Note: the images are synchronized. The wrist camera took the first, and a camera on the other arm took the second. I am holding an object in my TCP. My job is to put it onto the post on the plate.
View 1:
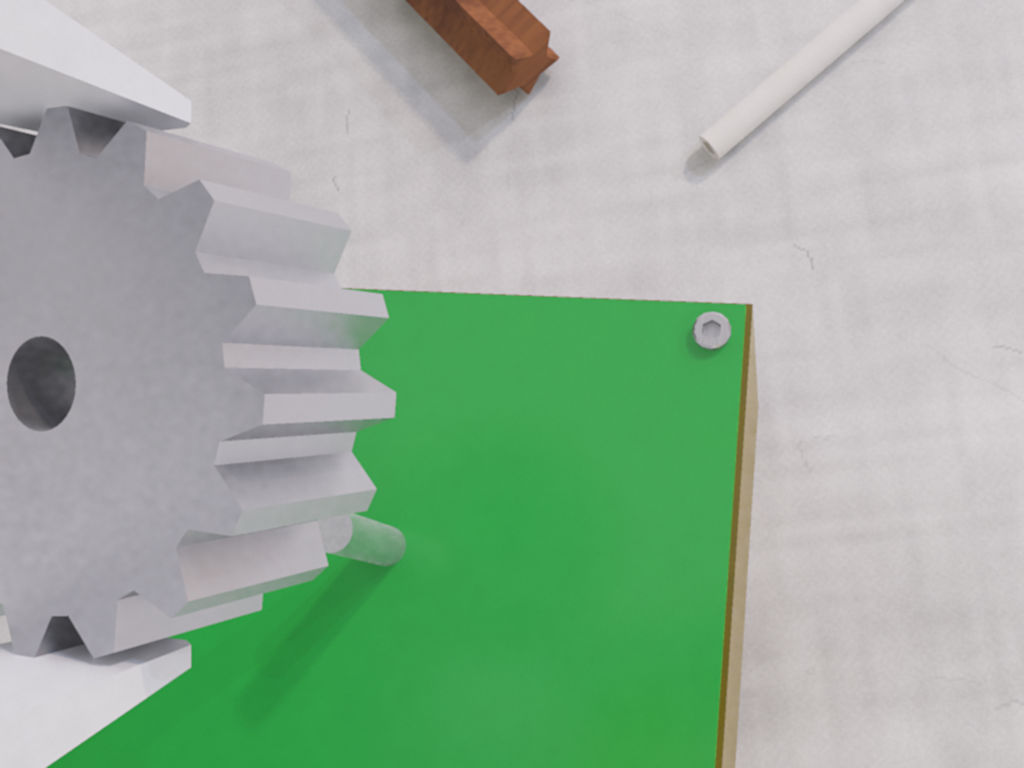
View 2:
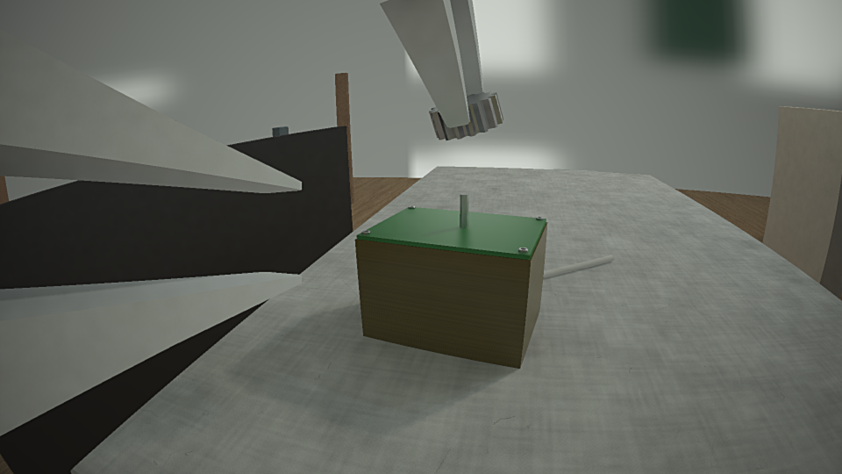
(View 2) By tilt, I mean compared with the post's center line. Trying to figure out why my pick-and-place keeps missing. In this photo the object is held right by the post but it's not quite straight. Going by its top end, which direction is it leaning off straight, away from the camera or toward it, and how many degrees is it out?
Toward the camera, 10°
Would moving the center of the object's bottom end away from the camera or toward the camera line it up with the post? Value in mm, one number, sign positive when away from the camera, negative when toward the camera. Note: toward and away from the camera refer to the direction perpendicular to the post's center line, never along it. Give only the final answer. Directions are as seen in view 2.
-11
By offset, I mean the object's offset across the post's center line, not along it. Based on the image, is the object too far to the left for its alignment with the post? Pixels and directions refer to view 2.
No
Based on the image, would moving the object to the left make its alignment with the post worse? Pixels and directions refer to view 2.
No
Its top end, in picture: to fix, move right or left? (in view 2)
right
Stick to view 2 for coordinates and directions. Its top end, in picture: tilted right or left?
left
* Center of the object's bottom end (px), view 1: (195, 383)
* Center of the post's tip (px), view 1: (331, 530)
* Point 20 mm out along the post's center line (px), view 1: (278, 515)
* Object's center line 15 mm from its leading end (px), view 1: (97, 383)
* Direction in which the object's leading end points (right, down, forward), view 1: [0.43, 0.00, 0.90]
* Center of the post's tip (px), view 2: (464, 194)
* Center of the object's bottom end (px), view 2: (470, 128)
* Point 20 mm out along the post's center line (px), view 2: (464, 168)
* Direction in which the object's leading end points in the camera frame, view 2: [0.30, 0.86, 0.41]
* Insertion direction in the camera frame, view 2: [0.03, 0.95, 0.30]
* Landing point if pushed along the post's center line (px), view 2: (470, 191)
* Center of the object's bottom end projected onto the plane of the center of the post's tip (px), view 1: (349, 456)
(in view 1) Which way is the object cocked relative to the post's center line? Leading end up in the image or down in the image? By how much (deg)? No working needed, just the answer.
16 deg up
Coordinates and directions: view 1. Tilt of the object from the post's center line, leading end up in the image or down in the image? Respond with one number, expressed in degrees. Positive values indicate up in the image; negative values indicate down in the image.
16
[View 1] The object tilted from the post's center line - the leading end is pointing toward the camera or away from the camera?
Toward
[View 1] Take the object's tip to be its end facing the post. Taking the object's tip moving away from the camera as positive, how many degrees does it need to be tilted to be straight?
8°
